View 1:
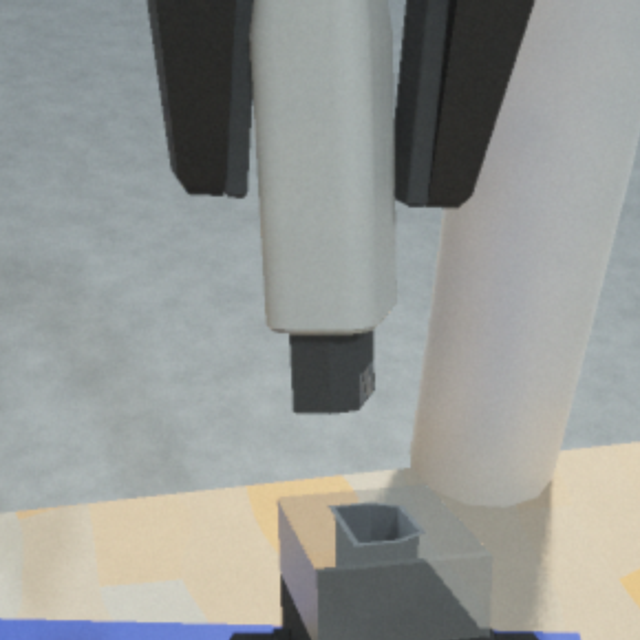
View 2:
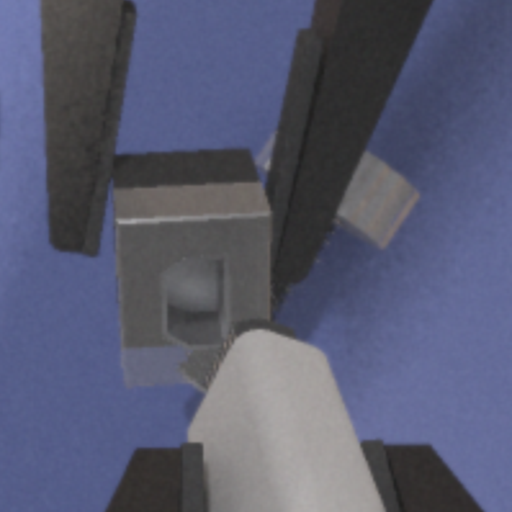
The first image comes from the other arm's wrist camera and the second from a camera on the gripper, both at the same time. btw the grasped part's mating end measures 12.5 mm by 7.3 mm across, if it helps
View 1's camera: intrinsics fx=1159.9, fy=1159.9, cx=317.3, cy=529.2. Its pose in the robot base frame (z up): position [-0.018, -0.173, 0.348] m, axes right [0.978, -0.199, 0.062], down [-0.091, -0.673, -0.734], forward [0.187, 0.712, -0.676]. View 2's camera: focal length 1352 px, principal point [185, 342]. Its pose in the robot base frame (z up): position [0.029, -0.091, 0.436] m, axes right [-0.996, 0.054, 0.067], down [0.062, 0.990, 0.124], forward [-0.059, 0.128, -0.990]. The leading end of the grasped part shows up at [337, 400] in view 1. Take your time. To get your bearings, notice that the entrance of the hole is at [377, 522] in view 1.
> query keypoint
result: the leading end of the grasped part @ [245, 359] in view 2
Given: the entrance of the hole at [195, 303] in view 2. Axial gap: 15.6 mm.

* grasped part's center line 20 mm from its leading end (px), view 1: [330, 224]
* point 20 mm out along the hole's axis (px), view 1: [377, 360]
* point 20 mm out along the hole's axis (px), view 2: [210, 379]
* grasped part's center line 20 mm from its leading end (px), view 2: [270, 448]
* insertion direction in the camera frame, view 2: [-0.08, -0.49, 0.87]
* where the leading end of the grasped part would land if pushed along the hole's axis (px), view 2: [231, 301]
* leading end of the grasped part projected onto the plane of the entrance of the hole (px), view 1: [338, 525]
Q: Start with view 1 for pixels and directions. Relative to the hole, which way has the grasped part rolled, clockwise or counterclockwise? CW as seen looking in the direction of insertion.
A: clockwise
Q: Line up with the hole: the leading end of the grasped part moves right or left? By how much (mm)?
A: 4.7 mm right
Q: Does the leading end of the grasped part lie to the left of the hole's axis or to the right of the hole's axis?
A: left
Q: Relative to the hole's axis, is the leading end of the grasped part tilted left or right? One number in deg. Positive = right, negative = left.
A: 1
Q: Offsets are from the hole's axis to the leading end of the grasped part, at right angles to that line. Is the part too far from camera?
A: No
